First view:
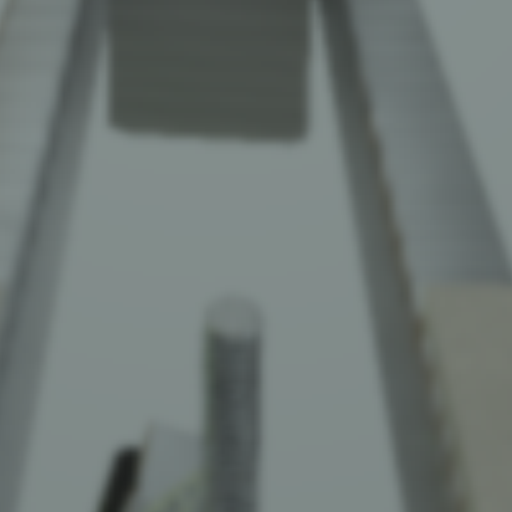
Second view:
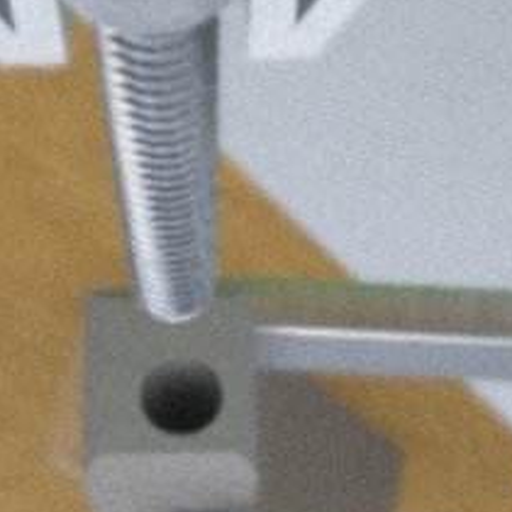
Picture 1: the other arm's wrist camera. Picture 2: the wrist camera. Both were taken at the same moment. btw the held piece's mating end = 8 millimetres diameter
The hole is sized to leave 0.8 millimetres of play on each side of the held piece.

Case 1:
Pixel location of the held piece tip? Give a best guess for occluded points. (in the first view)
(233,313)
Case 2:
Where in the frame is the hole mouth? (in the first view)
(236,112)
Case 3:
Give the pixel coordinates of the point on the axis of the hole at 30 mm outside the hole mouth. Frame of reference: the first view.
(233,317)
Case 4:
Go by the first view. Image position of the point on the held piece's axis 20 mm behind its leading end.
(231,438)
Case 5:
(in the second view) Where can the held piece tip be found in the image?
(173,283)
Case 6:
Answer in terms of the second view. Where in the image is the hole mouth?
(181,396)
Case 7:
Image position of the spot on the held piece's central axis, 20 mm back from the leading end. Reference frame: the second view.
(165,166)
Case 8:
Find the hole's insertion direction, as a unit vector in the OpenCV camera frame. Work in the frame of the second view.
[0.02, 0.24, 0.97]
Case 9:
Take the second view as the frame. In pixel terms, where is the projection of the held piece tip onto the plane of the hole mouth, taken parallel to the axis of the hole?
(181,396)
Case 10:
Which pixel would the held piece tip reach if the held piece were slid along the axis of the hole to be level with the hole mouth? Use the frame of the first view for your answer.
(236,112)
